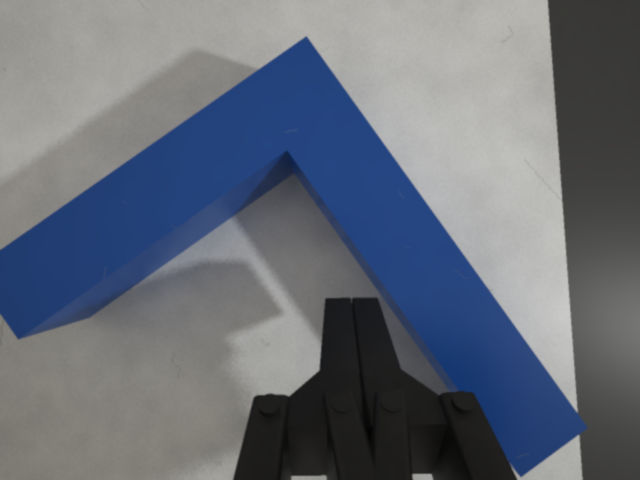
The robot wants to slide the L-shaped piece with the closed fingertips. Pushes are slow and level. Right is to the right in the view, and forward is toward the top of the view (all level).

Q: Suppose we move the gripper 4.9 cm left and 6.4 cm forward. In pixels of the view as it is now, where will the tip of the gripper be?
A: (190, 113)

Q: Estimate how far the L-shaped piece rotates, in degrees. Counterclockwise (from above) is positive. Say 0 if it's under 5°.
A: 0

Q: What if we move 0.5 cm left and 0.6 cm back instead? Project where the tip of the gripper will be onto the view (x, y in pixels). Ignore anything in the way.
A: (333, 343)

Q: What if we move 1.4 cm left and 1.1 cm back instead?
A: (305, 358)

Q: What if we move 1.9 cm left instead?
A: (287, 322)
